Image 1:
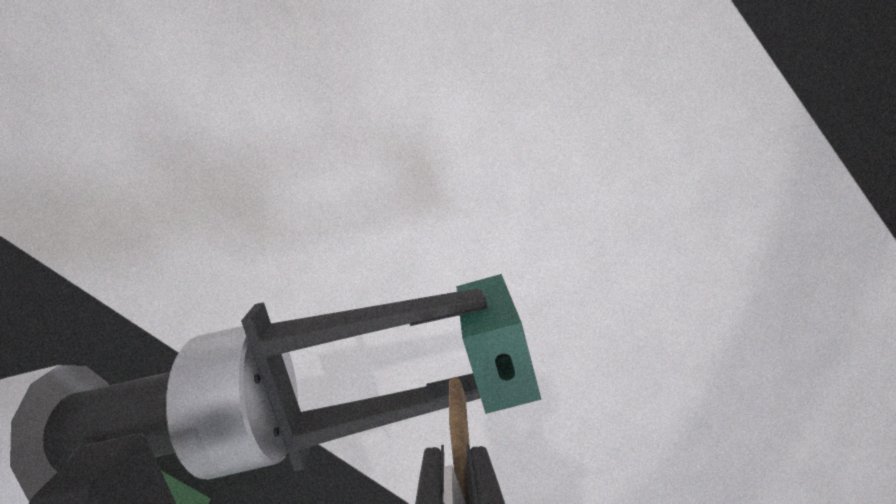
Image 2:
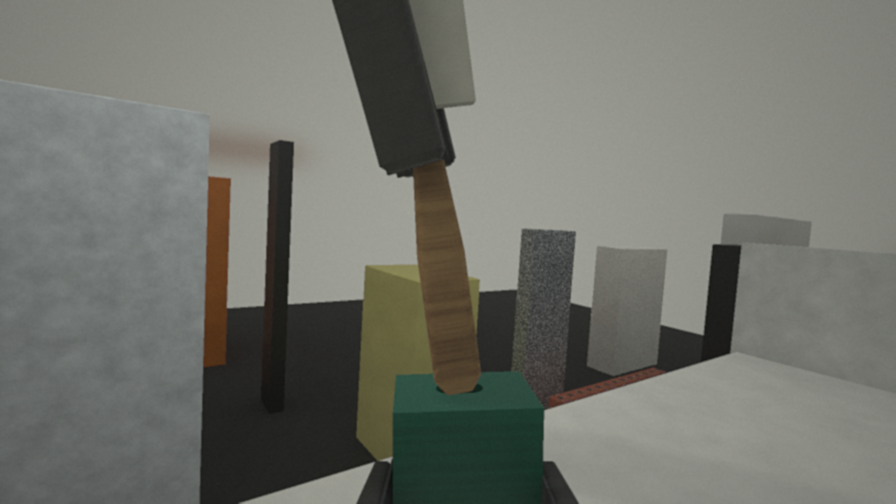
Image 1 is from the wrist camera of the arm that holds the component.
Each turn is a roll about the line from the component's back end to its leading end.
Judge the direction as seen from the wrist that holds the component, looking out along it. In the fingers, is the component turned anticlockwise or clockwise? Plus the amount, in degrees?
18° anticlockwise
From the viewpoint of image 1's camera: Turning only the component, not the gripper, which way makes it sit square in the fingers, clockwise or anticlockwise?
clockwise
